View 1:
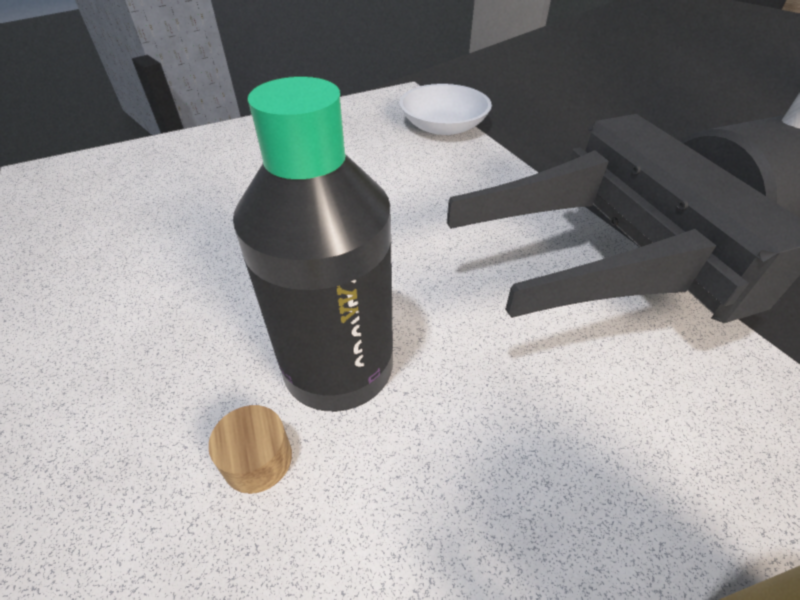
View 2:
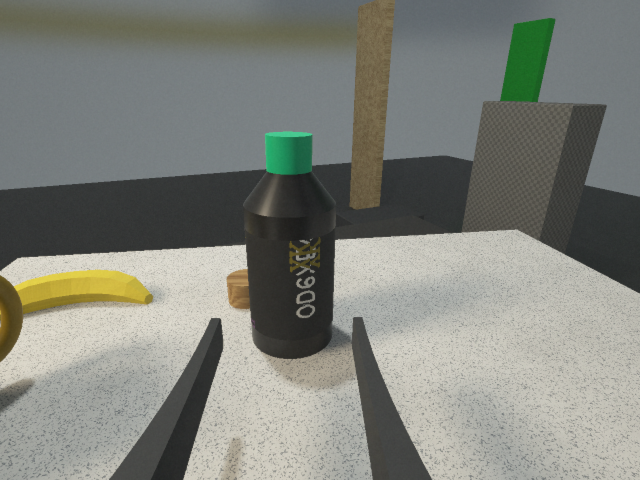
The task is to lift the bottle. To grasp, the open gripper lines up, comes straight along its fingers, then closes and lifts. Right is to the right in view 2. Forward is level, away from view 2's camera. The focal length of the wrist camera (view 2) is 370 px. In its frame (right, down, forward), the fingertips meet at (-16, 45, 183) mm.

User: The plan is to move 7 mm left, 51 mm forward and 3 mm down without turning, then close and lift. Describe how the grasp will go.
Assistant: It slips out as the fingers close.
